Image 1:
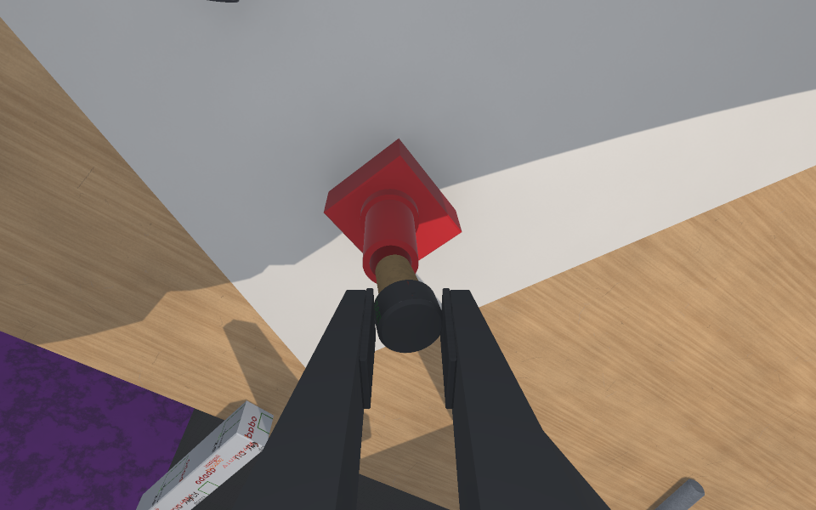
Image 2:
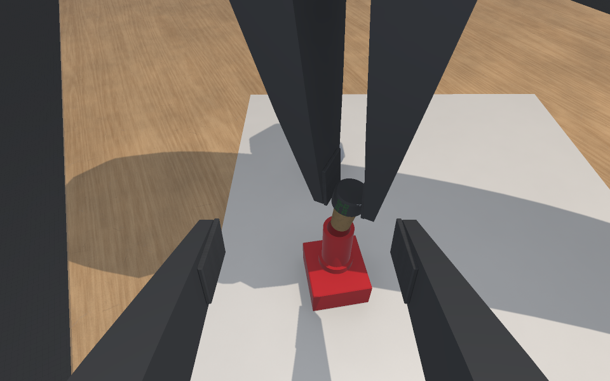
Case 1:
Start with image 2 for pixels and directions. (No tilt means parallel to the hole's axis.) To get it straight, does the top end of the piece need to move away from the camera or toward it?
Away
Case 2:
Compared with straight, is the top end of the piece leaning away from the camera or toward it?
Toward
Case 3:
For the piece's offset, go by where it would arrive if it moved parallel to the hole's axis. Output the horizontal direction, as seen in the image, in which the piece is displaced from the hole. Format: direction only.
right
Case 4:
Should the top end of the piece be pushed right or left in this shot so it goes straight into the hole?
Left.
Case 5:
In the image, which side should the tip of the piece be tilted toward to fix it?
Right
